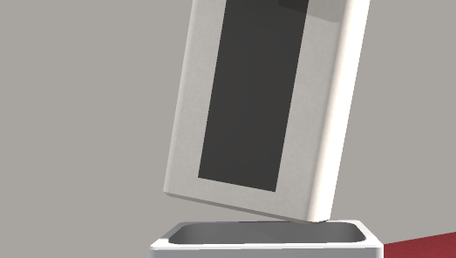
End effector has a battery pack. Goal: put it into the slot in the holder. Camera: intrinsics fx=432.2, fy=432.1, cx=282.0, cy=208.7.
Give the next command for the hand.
Tilt the battery pack's back end 11° left and 4° toward the camera, pivoting on its tip. Turn it 18° counterclockwise, as seen from its back end. Shift the battery pack 4.2 mm right and 8.1 mm toward the camera. Then push it straight in.
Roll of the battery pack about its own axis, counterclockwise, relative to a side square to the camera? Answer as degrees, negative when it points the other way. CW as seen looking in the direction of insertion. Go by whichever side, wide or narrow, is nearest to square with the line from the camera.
-21
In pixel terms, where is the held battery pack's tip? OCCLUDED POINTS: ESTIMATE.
(247,208)
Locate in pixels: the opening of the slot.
(267,231)
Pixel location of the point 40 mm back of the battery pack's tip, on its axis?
(279,21)
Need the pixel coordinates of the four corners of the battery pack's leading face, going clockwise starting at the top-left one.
(163,195), (198,195), (326,221), (310,225)
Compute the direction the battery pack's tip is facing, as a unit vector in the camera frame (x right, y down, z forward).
[-0.17, 0.98, 0.07]
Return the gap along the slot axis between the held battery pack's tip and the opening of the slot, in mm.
3.5 mm
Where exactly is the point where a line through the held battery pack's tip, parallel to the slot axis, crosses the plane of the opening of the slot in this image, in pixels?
(247,224)
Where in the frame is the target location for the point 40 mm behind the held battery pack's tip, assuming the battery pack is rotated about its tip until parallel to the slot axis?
(242,13)
